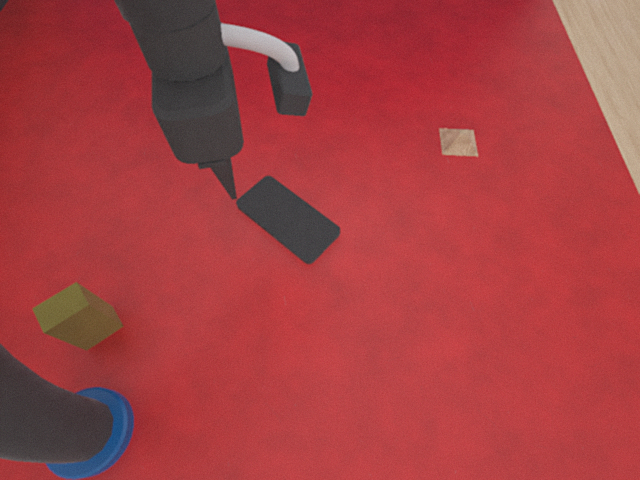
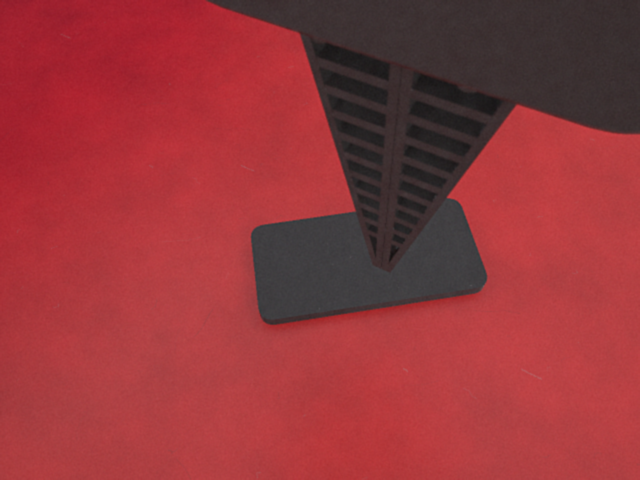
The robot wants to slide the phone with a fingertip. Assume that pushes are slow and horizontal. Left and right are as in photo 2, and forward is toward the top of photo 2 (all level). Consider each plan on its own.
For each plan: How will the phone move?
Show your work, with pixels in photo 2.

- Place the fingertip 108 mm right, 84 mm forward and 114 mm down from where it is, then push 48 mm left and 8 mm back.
Center of mass: [365, 258]
Path: [517, 235] to [449, 245]
The line of the push goes through the center of mass.
That leaves almost no lever to turn it.
Answer: It slides along with almost no turn.

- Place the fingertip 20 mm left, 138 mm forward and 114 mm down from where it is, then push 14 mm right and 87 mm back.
Center of mass: [365, 258]
Path: [333, 177] to [355, 279]
Looking along the push, its line passes 10 mm right of the center of mass.
Pushing on the right turns it counterclockwise.
Answer: It slides, and turns counterclockwise by about 25° (seen from above).

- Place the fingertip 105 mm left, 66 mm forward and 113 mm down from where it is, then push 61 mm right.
Center of mass: [365, 258]
Path: [211, 260] to [300, 259]
Looking along the push, its line passes 1 mm right of the center of mass.
That leaves almost no lever to turn it.
Answer: It slides along with almost no turn.
